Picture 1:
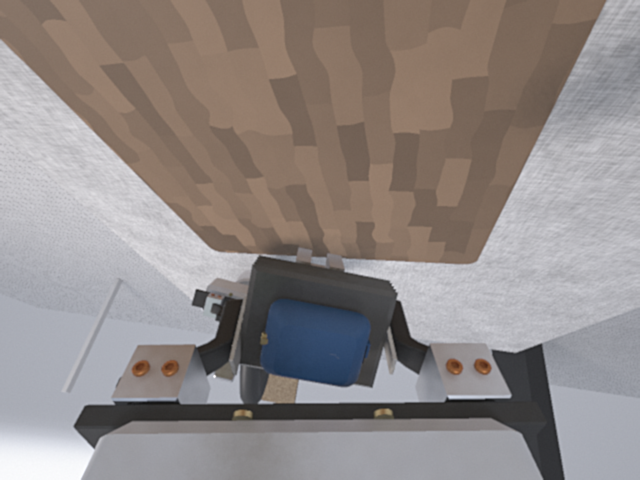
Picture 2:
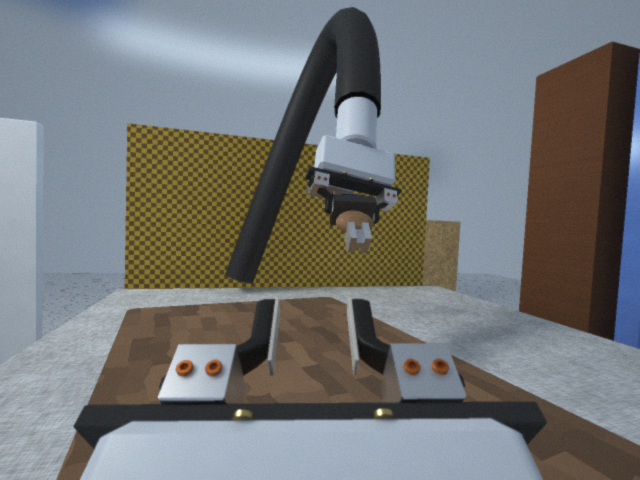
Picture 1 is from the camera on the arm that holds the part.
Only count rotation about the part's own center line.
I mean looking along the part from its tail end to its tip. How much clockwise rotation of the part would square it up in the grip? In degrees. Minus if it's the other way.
-11.3

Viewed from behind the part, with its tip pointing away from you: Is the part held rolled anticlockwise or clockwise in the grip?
clockwise

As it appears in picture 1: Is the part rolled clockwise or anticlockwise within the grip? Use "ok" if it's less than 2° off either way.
clockwise
